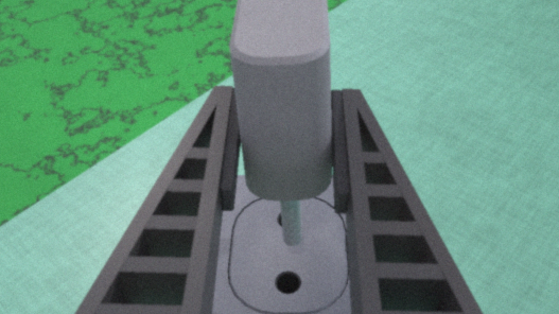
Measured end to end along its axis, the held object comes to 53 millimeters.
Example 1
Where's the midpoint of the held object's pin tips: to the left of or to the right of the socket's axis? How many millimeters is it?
Right, 1 mm

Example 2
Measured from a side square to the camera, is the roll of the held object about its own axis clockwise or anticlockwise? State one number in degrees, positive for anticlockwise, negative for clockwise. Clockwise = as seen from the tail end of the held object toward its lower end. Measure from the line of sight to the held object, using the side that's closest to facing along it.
-3

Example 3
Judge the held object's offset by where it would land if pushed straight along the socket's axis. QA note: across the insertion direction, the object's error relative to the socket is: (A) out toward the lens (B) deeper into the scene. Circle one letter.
B

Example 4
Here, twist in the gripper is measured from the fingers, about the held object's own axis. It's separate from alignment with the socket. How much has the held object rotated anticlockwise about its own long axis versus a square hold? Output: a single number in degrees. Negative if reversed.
0

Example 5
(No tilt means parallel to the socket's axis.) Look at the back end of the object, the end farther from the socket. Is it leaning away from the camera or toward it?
Away
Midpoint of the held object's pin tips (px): [293, 209]
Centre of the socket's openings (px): [288, 249]
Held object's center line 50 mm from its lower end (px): [281, 27]
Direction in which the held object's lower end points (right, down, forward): [0.05, 0.82, 0.57]

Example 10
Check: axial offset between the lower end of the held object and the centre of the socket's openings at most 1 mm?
No
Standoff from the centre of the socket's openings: 11 mm
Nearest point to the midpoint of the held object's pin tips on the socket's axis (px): [288, 220]
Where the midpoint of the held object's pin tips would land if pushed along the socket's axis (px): [293, 238]
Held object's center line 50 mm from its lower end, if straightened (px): [291, 34]
